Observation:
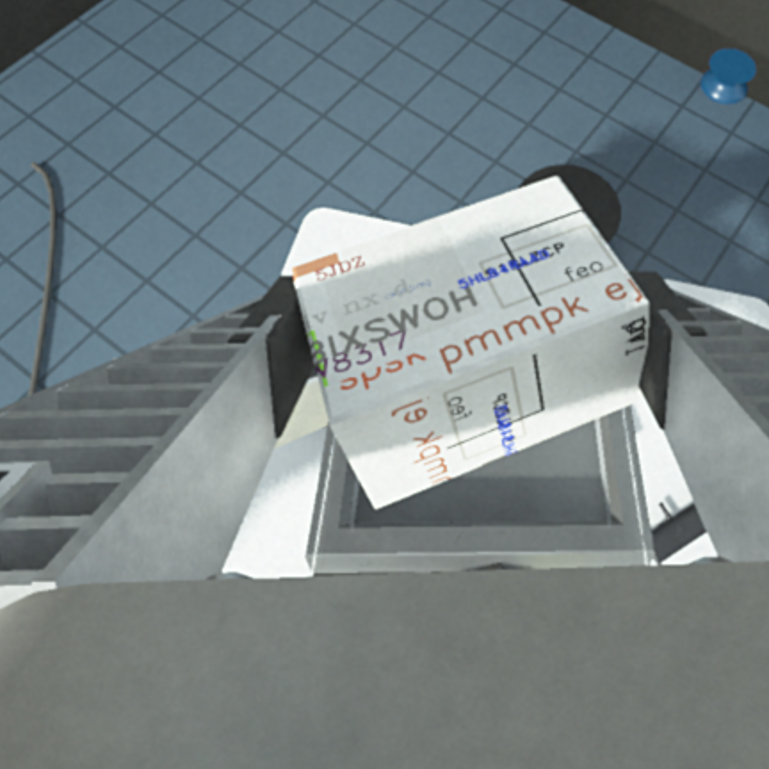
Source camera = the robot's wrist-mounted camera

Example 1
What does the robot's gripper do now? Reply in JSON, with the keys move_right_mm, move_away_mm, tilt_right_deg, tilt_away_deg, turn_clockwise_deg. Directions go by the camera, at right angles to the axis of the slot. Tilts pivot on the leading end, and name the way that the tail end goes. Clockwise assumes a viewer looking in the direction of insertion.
{"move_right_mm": -0.1, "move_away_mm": 5.8, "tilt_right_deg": 8, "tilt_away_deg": 1, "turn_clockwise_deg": 20}
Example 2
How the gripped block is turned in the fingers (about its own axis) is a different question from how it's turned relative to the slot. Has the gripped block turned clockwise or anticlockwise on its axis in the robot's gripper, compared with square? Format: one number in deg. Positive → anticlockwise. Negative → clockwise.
18.6
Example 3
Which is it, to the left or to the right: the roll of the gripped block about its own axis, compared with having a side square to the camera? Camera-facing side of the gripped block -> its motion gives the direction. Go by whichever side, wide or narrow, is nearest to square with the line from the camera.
Right
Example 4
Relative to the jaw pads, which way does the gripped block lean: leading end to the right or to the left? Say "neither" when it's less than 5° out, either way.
Right
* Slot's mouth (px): (481, 435)
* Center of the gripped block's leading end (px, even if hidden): (482, 379)
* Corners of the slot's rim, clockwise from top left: (369, 366), (593, 366), (613, 516), (348, 518)
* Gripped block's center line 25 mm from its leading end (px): (462, 298)
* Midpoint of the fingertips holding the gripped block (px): (471, 314)
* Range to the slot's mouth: 18.0 cm
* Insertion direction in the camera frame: [-0.03, 0.70, 0.71]
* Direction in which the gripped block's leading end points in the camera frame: [0.12, 0.69, 0.72]
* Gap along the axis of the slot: 3.09 cm
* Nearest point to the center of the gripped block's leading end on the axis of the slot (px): (482, 356)
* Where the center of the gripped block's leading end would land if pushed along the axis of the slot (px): (482, 457)
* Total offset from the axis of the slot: 0.58 cm
